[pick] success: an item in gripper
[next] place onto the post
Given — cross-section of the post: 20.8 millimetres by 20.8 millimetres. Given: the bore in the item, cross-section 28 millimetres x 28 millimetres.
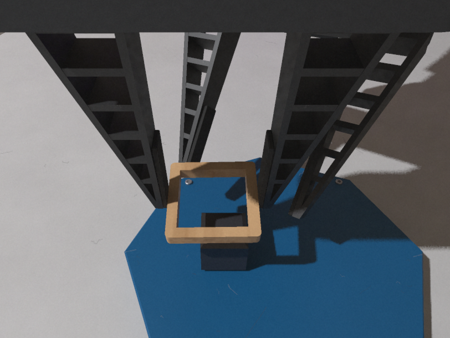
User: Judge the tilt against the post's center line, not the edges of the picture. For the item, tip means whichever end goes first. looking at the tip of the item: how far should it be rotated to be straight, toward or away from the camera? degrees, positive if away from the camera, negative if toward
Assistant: -10°

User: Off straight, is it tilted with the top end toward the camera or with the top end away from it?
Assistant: Top toward

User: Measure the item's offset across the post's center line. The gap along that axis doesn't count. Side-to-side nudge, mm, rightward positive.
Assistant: 5 mm

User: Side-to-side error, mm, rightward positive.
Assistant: -5 mm

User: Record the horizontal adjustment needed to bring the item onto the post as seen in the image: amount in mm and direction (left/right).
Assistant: 5 mm right
